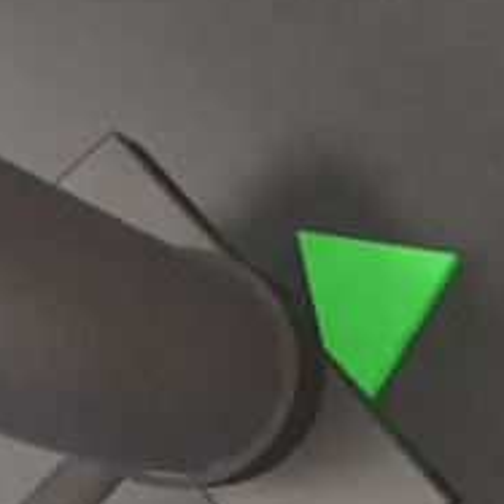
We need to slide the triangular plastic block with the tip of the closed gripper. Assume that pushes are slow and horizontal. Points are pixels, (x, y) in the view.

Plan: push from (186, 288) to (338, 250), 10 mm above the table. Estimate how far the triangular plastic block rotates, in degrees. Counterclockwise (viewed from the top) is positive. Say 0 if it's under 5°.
-27
